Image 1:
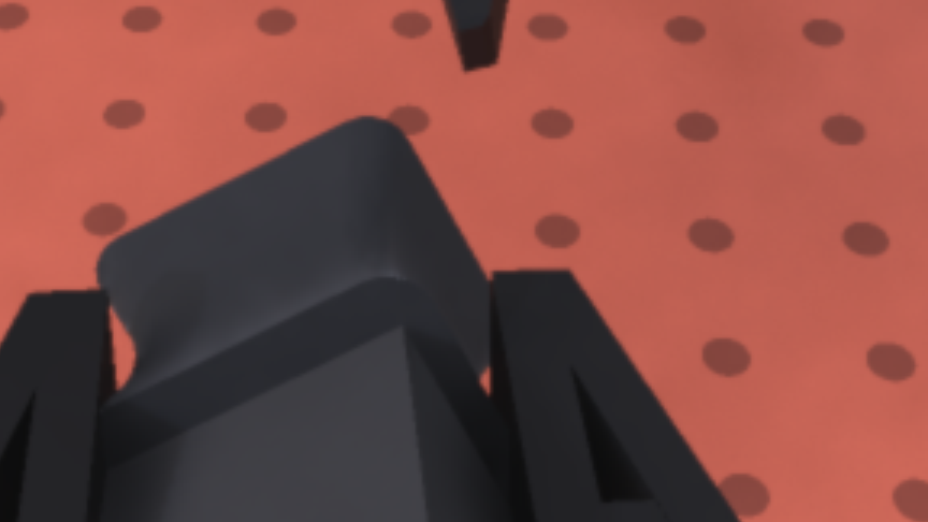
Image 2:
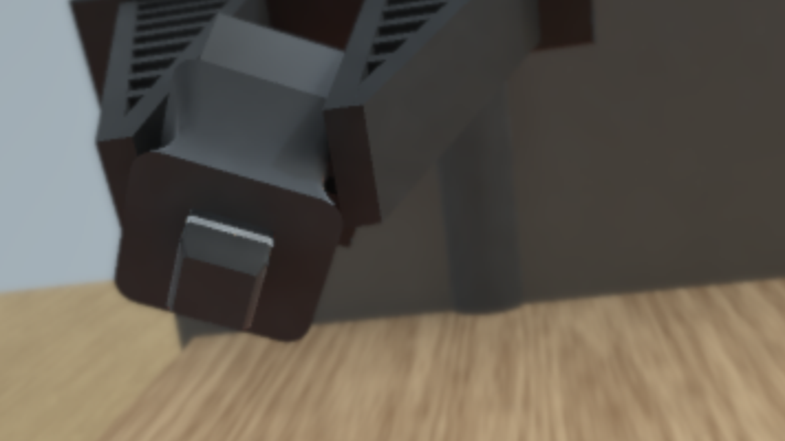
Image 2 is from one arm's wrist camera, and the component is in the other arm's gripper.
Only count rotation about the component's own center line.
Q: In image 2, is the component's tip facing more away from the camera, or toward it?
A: toward
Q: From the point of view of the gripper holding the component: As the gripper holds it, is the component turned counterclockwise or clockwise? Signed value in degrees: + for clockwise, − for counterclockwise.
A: -26
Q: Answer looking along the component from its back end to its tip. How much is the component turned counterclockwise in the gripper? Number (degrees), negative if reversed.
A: 26
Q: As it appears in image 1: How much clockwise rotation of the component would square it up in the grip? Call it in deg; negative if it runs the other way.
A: 26
